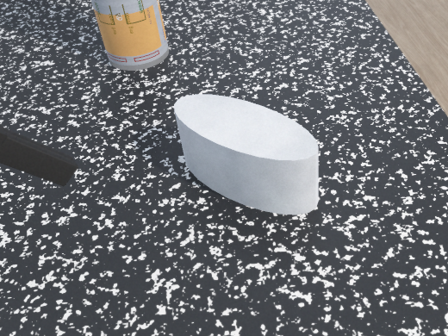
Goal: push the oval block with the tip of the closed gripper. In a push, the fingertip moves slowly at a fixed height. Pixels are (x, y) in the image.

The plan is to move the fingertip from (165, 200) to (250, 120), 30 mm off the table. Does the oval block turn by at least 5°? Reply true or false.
true
